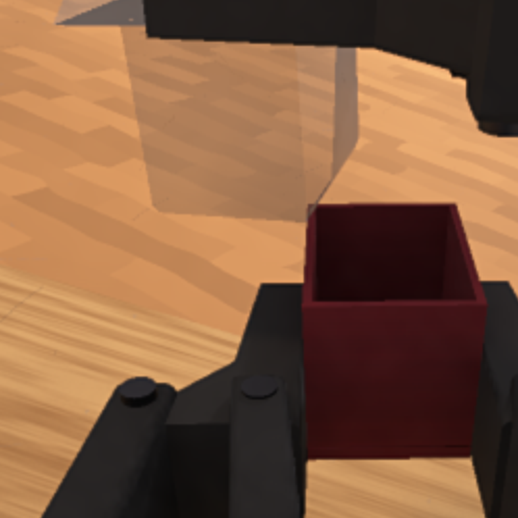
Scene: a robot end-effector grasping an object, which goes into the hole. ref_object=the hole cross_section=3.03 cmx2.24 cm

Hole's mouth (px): (387, 248)
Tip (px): (265, 177)
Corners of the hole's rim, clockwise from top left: (314, 206), (449, 205), (476, 300), (311, 301)
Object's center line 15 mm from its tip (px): (254, 69)
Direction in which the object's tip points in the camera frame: [0.04, 0.84, 0.55]
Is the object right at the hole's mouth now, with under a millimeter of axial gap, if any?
No
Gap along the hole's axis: 11.8 mm
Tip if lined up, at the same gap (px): (389, 174)
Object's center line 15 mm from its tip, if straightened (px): (258, 69)
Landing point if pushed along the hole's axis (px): (269, 252)
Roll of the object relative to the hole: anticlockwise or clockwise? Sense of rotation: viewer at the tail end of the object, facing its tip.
Clockwise
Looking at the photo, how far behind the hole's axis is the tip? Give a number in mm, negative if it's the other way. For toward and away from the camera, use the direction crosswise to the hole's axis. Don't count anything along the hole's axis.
-0.6
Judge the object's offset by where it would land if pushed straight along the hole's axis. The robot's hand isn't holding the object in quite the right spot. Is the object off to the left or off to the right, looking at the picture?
It's off to the left.
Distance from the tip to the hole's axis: 17.7 mm
